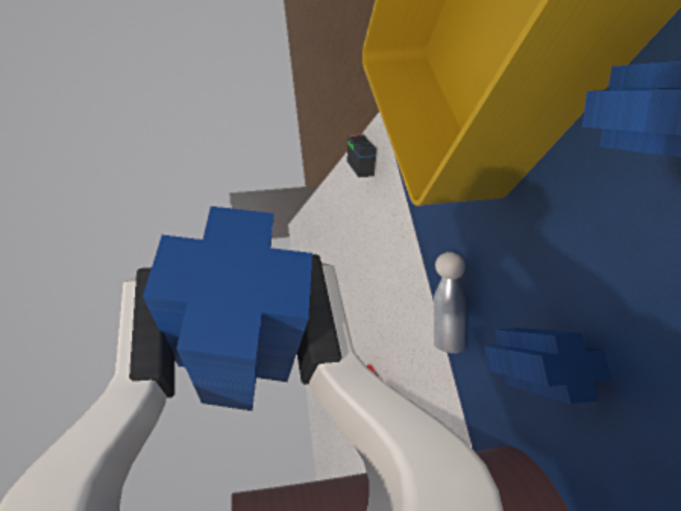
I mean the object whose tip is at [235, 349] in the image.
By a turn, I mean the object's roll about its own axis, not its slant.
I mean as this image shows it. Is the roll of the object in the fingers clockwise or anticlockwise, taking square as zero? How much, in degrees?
Clockwise, 13°
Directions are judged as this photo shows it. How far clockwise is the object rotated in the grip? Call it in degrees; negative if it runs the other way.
13
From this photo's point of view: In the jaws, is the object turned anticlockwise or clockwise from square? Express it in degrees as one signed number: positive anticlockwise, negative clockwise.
-13
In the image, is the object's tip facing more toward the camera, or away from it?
Away
